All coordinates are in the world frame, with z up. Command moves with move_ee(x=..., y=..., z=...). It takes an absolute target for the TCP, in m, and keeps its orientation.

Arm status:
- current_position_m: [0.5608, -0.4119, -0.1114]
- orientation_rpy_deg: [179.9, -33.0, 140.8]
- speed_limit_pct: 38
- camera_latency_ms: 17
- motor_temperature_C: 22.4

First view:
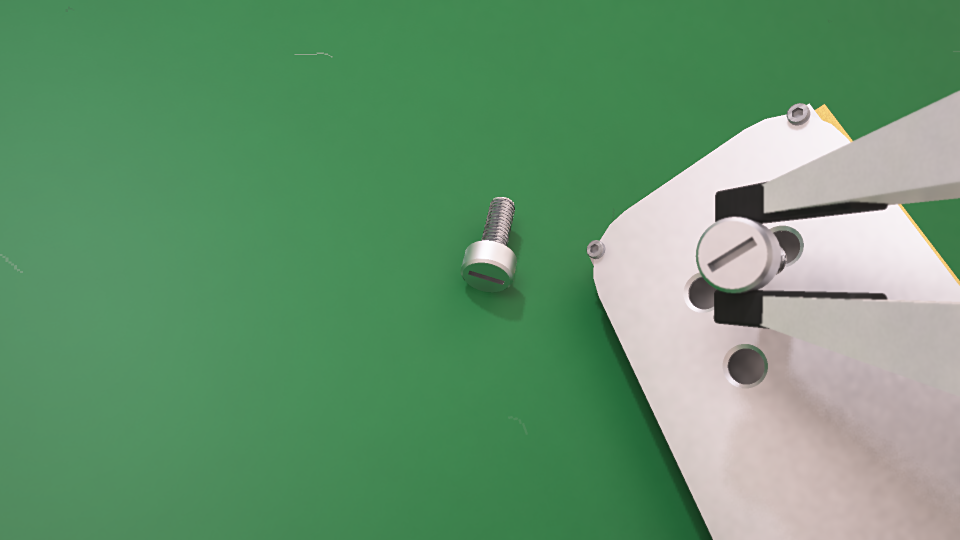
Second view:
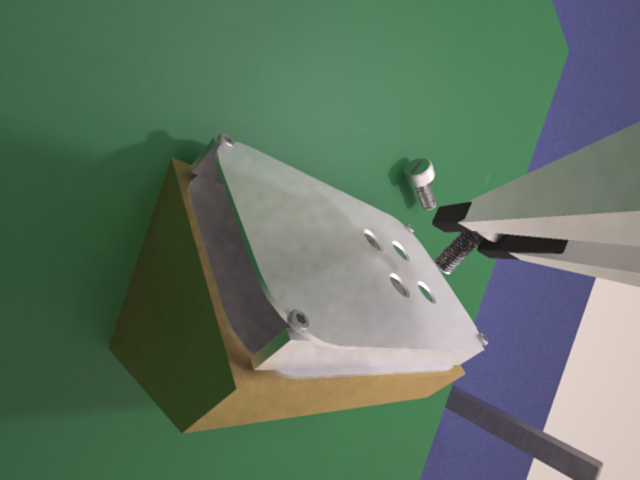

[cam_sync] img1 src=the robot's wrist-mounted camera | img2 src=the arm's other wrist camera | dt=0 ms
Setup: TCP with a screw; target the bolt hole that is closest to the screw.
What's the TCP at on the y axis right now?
-0.4119

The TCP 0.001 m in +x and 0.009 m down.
move_ee(x=0.5618, y=-0.4119, z=-0.1204)
